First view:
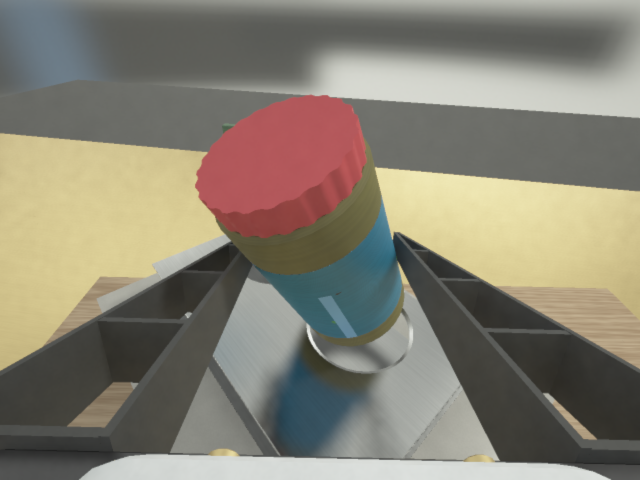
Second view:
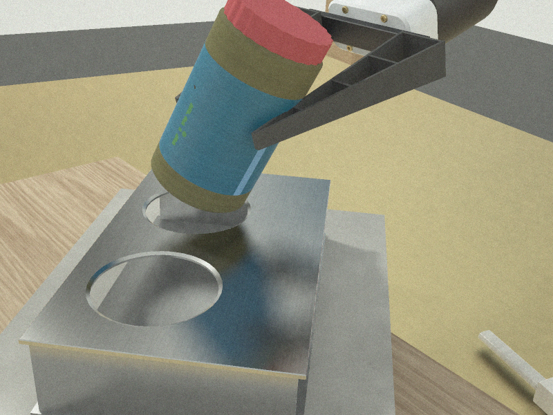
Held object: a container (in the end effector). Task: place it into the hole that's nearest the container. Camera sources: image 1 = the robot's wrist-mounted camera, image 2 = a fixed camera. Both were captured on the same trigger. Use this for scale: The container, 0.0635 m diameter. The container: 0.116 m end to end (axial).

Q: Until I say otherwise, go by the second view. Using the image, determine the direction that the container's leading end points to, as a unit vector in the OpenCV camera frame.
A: [-0.46, 0.75, 0.48]
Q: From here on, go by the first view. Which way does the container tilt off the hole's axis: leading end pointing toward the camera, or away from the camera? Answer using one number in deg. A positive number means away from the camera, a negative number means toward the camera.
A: +19.1
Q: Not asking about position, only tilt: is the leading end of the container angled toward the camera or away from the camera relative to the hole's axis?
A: away
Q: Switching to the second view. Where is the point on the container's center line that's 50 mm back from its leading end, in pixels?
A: [231, 115]
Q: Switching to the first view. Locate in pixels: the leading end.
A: [352, 296]
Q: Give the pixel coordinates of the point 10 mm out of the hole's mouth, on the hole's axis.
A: [360, 313]
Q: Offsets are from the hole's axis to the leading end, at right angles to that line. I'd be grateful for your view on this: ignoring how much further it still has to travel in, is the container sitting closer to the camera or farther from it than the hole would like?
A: farther
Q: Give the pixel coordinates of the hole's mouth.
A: [359, 323]
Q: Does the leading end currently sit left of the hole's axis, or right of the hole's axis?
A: left
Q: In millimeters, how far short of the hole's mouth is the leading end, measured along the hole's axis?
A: 22 mm
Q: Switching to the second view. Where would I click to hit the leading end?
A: [198, 181]
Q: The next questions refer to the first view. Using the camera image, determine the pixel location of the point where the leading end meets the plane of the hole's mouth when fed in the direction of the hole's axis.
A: [349, 319]
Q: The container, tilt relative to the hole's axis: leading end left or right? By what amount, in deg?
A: right, 16.5°
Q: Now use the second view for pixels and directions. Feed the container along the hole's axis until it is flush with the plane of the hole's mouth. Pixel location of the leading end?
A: [198, 212]
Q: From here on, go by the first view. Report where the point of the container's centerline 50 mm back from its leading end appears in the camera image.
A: [329, 252]
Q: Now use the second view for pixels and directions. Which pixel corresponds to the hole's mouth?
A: [197, 207]
